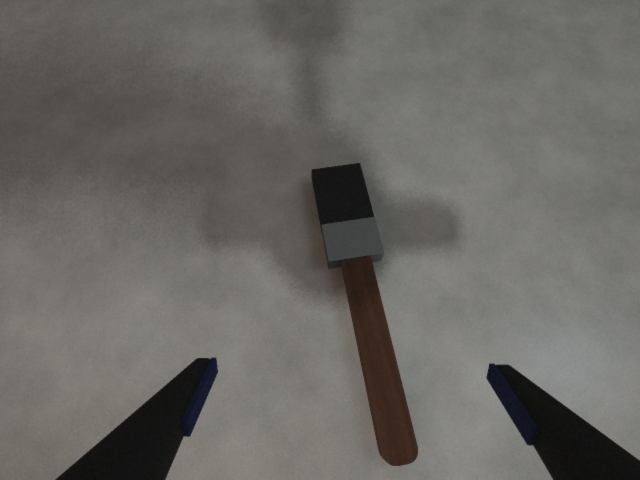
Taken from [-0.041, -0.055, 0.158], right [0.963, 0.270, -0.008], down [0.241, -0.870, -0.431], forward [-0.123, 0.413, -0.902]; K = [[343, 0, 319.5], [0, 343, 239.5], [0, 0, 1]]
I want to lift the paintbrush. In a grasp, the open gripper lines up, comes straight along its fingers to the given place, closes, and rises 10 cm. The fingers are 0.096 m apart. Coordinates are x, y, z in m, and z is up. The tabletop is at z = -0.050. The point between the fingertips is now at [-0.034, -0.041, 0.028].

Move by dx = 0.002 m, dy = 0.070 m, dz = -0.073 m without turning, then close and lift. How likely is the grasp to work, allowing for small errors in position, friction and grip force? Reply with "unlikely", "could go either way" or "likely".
likely

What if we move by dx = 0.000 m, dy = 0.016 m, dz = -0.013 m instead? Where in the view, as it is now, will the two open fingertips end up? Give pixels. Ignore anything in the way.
[241, 329] and [475, 333]

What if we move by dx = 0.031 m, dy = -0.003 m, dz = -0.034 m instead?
[302, 400] and [526, 405]
